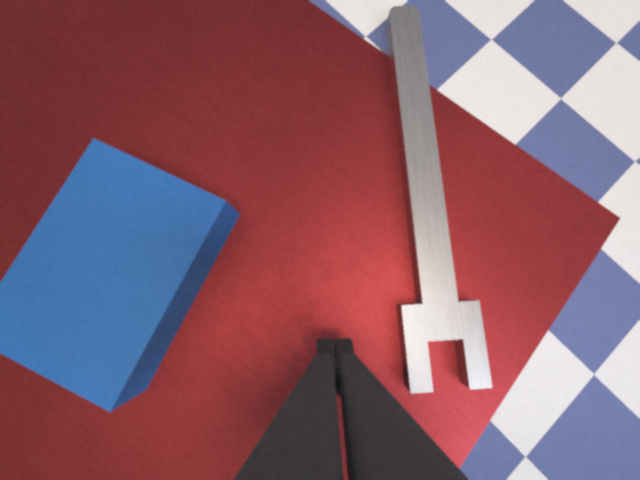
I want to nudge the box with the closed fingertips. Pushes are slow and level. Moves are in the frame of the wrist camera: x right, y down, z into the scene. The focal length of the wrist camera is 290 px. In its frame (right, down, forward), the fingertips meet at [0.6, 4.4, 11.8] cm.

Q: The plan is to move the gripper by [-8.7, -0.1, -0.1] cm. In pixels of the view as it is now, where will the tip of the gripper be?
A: [120, 347]

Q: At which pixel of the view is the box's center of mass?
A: [120, 267]

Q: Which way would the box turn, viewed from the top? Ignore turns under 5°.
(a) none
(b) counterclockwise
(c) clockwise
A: c
